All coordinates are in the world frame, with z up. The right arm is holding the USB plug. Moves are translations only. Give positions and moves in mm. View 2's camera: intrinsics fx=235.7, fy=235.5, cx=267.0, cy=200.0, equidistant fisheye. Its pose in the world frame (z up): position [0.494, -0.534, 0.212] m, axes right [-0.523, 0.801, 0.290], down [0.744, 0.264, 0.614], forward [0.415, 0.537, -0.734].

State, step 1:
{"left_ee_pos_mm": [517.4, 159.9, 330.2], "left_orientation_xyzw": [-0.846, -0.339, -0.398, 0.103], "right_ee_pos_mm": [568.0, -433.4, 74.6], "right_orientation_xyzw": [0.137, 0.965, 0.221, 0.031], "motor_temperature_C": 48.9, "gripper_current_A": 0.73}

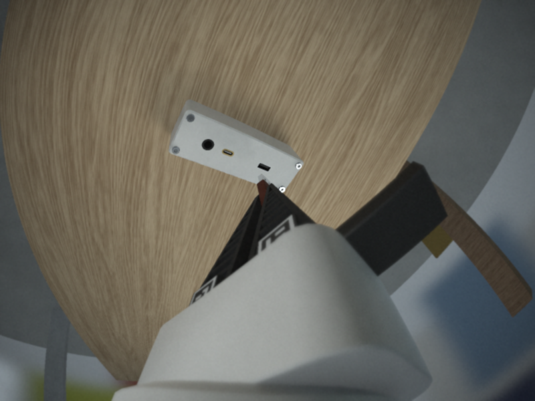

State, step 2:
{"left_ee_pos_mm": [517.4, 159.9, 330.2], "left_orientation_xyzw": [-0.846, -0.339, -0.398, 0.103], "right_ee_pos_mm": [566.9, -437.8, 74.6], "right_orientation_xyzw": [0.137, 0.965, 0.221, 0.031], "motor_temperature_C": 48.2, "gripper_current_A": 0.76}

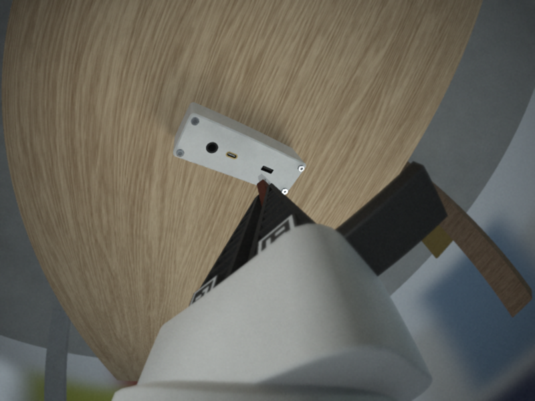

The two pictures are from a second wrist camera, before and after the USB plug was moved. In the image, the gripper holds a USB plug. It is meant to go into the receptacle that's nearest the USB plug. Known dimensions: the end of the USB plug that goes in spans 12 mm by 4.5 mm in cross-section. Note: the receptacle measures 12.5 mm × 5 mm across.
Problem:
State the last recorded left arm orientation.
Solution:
[-0.846, -0.339, -0.398, 0.103]
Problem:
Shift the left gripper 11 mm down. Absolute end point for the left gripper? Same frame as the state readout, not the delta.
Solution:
[517.4, 159.9, 319.2]
